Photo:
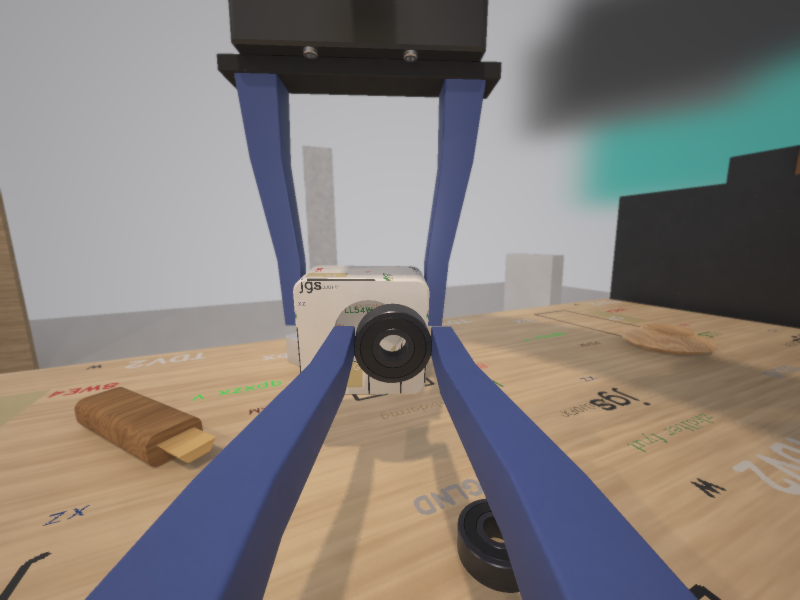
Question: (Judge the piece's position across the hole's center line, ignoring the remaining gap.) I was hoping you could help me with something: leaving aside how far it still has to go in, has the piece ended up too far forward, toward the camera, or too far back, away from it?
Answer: forward

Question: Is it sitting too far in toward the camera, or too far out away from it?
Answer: Too far in toward the camera

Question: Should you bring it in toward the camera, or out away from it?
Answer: Out away from it

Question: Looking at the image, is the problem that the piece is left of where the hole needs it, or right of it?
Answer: It's right of it.

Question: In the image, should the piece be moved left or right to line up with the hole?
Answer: Left

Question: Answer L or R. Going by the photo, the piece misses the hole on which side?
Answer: R
